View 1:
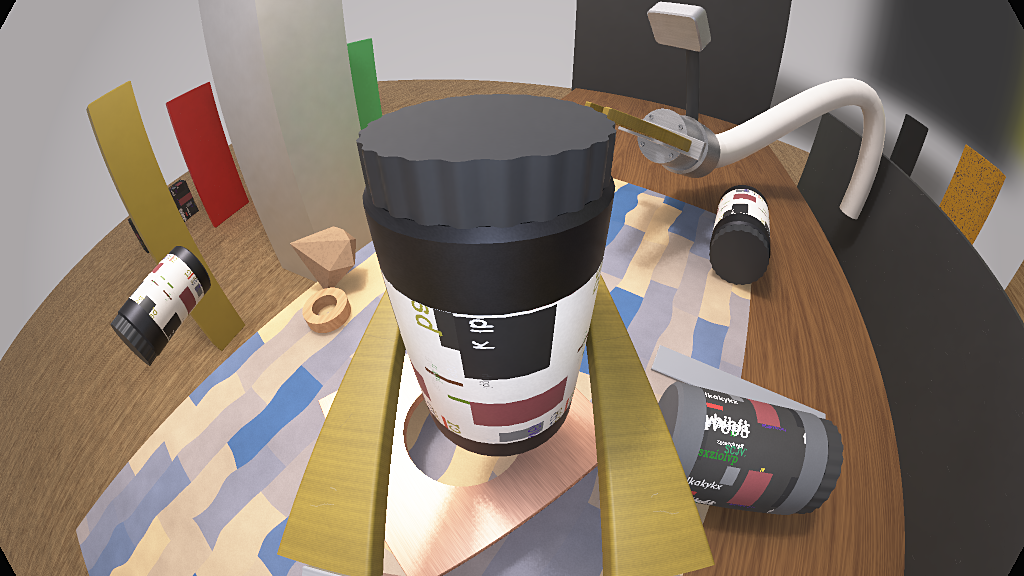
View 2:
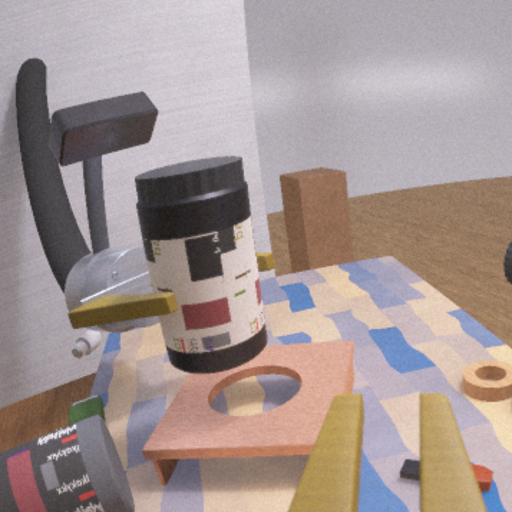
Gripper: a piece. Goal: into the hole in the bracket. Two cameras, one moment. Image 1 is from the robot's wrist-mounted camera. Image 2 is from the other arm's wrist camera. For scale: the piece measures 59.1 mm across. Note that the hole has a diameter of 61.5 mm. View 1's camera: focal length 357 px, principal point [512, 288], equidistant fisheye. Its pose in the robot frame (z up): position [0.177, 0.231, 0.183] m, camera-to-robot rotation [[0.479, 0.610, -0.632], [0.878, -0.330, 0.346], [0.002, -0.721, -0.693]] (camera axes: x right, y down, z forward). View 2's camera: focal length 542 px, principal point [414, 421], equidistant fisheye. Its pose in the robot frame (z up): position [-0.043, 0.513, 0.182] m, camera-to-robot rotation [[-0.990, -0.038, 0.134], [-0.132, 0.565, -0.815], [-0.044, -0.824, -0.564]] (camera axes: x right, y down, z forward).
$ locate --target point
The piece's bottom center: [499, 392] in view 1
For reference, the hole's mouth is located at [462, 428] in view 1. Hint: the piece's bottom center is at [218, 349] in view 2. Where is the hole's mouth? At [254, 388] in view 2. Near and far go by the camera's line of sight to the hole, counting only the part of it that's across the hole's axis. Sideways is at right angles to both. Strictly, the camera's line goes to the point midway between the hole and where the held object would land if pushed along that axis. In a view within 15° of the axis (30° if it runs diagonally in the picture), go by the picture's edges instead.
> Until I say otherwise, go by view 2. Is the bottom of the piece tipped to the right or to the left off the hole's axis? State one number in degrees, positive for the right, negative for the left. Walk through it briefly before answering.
Bottom at [218, 349]
50 mm back along its center line: [203, 269]
If it were straight, that would be at [200, 268]
The difference has a component of 2.6 px to the right
At about 1.82 px/mm, that's 2.6 / 1.82 = 1.4 mm
Its rear end leans asin(1.4 / 50) = 2° that way, so its bottom points to the left
Answer: -2
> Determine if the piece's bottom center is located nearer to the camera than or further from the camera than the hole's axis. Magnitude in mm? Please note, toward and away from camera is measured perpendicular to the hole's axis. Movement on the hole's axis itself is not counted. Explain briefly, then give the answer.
View 2: bottom at [218, 349], hole at [254, 388]
View 1: bottom at [499, 392], hole at [462, 428]
Let g be the gap along the axis, d the offset away from view 2's camera, and s the offset to the right in view 2
s ≈ -16.0 mm
In view 2 it looks 26.9 mm out along the axis: 0.88 g + 0.48 d + 0.01 s = 26.9
In view 1 it looks 10.4 mm out along the axis: 0.42 g - 0.59 d + 0.7 s = 10.4
Solving: g = 36.5 mm, d = -10.6 mm
Answer: 10.6 mm nearer
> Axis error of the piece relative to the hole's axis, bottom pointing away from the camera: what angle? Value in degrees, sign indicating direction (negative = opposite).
+2
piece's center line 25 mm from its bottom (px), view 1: [497, 355]
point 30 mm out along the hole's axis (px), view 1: [455, 400]
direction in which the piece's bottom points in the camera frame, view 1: [0.01, 0.75, 0.66]
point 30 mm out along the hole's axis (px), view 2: [245, 346]
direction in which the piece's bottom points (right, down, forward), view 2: [0.01, 0.81, 0.58]
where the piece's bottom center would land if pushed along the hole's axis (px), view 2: [231, 403]
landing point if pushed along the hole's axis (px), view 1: [501, 427]
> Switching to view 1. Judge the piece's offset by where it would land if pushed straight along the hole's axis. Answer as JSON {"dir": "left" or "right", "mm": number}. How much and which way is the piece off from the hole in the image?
{"dir": "right", "mm": 19.0}
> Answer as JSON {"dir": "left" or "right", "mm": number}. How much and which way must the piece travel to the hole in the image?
{"dir": "left", "mm": 19.0}
